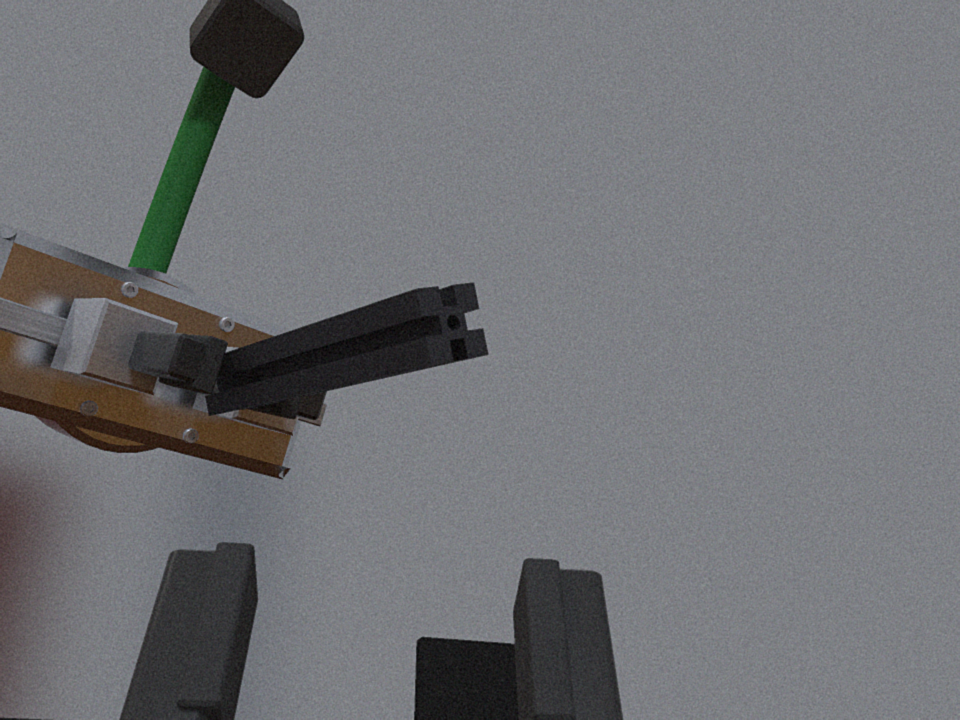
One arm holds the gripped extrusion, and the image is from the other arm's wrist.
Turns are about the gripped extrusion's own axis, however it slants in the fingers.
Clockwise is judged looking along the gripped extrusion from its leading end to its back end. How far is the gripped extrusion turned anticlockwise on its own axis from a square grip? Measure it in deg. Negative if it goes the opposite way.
+26
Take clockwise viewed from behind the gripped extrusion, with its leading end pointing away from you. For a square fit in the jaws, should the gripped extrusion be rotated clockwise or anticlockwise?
anticlockwise
